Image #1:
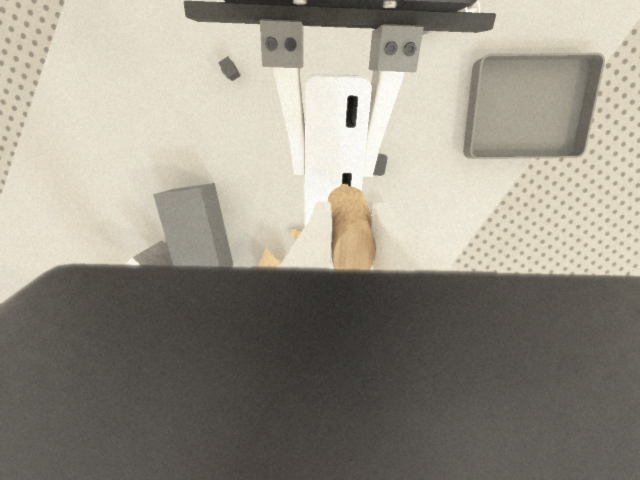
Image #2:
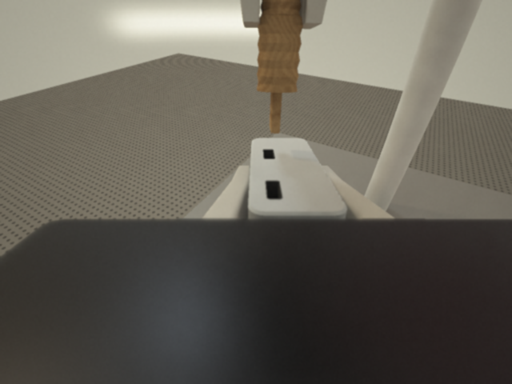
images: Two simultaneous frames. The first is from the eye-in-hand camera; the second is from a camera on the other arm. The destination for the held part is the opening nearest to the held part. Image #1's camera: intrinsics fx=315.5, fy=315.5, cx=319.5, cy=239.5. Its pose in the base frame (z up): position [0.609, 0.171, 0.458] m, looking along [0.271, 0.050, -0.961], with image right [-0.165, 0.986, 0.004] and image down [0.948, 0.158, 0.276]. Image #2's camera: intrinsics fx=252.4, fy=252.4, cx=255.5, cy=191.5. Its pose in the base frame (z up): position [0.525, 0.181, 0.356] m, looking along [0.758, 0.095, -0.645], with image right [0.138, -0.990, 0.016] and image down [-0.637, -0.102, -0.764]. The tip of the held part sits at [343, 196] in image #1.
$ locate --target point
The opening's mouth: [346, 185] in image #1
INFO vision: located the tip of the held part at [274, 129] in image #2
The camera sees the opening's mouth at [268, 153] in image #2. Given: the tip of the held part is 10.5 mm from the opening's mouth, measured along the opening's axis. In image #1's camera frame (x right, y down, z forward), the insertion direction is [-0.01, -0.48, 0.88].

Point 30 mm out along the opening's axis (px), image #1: [352, 208]
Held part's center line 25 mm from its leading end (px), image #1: [347, 217]
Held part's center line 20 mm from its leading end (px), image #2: [276, 80]
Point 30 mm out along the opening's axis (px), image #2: [270, 82]
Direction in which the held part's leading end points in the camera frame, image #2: [-0.02, 0.88, 0.47]
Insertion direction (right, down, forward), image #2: [0.00, 0.88, 0.47]
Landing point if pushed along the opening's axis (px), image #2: [273, 152]
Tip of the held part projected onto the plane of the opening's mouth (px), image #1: [341, 189]
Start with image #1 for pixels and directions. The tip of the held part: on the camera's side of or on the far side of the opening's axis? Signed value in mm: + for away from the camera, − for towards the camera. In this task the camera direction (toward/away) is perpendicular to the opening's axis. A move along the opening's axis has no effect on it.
1
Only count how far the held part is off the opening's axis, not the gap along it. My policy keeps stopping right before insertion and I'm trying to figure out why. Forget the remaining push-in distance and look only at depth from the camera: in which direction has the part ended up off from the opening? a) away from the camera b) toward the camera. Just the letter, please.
a
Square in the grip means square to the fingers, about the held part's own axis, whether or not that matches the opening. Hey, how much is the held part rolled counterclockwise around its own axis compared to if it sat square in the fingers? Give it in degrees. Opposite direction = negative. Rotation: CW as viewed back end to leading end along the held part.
0.0
